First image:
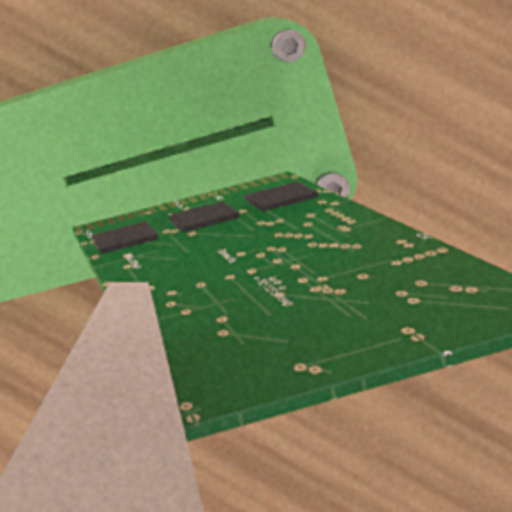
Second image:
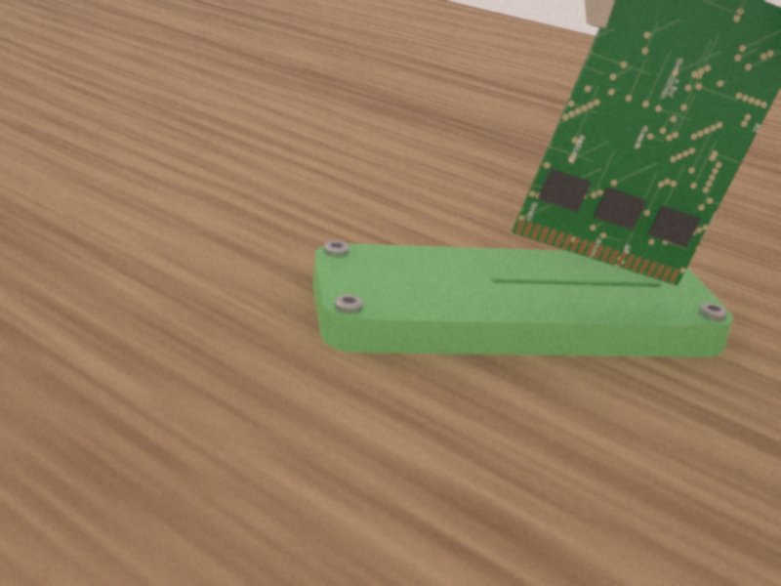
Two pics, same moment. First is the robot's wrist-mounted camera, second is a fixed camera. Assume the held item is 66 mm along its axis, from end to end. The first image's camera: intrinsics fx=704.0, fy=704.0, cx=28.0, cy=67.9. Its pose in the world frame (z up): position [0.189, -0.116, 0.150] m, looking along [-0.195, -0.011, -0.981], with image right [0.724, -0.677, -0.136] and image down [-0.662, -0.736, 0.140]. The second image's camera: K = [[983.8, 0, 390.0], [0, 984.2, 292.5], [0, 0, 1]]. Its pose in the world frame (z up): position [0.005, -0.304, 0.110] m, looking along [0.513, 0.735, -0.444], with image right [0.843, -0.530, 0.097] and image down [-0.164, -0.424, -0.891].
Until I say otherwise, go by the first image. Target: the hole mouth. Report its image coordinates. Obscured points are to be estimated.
(166, 152)
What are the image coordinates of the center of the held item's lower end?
(182, 202)
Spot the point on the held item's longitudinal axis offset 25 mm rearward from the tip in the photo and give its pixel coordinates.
(232, 243)
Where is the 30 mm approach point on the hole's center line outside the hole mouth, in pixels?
(177, 200)
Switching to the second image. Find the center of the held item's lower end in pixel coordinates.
(595, 259)
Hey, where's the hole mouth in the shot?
(577, 282)
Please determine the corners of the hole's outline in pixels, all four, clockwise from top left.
(491, 278), (659, 282), (662, 286), (493, 282)
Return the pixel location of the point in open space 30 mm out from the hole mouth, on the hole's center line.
(601, 167)
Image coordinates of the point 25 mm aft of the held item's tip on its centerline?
(641, 162)
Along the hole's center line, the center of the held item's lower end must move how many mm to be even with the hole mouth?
10 mm
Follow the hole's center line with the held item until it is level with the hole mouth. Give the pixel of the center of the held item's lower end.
(587, 296)
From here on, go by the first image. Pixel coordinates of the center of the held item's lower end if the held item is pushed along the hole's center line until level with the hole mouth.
(178, 186)
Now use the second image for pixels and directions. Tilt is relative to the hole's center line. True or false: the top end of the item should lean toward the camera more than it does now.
True
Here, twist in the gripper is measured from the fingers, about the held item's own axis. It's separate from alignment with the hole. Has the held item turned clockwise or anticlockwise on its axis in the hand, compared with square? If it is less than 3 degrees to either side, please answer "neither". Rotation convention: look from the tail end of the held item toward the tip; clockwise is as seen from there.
Anticlockwise
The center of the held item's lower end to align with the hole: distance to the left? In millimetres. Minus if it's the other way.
3
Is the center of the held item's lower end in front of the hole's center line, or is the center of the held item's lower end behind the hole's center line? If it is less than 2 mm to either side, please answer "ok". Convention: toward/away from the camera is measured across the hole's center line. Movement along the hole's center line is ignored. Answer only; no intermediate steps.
In front
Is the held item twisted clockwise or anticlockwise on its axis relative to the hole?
Clockwise
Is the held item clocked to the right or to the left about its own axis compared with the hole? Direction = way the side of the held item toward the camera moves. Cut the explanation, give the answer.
Left
